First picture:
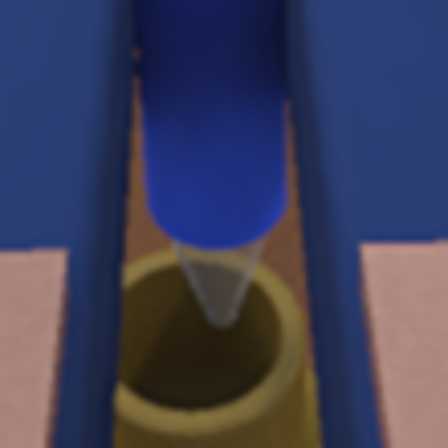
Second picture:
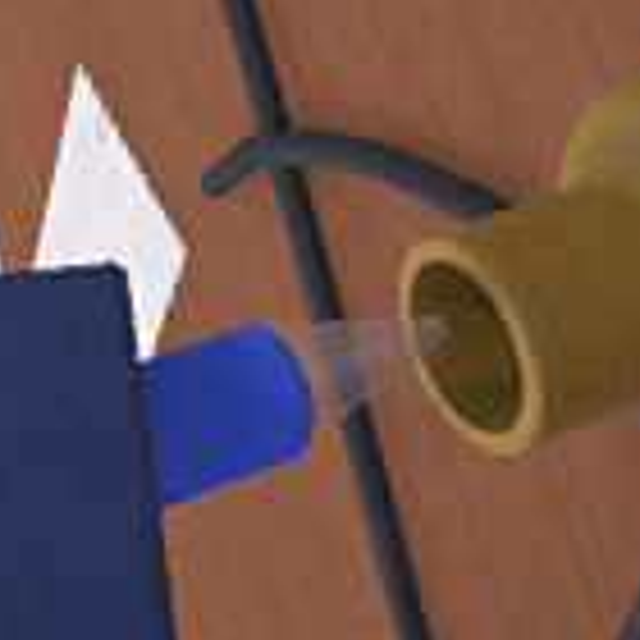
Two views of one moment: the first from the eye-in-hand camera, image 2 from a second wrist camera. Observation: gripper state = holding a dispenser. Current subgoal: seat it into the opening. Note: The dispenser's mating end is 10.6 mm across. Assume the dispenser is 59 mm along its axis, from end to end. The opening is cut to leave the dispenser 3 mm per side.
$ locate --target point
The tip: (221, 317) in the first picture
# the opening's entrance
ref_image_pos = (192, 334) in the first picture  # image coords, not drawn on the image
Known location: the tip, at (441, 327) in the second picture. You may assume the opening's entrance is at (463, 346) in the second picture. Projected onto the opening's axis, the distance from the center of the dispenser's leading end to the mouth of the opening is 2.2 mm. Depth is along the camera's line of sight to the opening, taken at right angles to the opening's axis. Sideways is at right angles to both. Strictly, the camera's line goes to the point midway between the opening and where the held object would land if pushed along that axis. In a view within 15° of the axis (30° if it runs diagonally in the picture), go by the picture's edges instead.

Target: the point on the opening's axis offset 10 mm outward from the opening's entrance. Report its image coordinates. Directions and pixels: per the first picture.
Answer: (188, 268)
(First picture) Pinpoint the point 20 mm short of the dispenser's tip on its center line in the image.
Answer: (216, 179)
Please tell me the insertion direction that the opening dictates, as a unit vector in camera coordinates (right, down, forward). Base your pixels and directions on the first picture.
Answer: [0.02, 0.73, 0.68]
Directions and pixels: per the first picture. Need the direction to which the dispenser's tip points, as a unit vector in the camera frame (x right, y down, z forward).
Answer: [0.02, 0.73, 0.68]
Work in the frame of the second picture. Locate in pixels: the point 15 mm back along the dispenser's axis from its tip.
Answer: (301, 378)
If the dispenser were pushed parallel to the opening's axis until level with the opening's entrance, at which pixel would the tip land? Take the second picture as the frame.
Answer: (460, 319)
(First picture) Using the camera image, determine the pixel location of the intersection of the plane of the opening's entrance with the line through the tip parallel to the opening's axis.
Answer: (222, 331)
